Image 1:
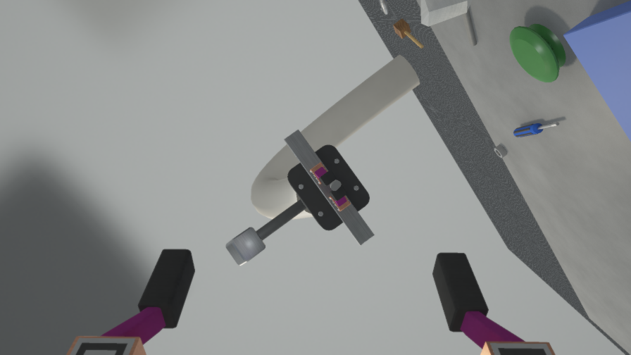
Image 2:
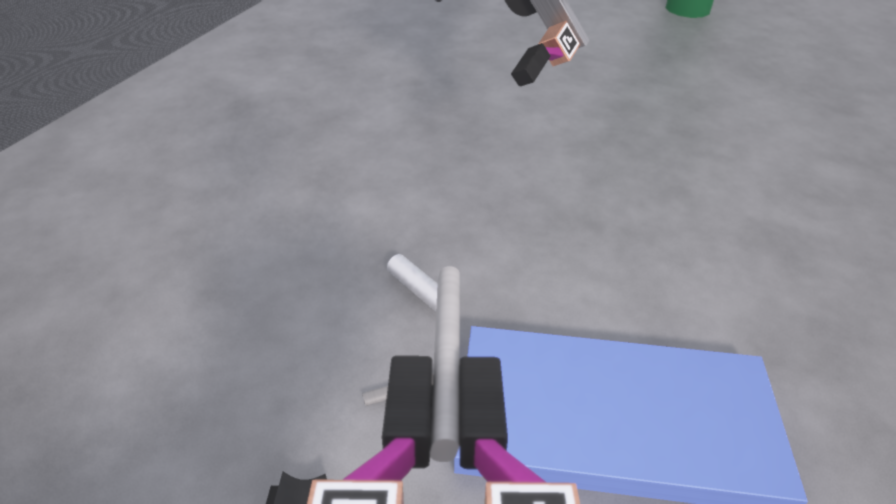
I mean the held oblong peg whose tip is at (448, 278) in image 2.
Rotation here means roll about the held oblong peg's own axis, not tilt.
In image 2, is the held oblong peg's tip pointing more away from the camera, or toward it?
away
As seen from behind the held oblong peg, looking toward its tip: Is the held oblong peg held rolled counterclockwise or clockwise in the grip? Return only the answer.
clockwise
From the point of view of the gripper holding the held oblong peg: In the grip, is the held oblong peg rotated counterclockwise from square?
no
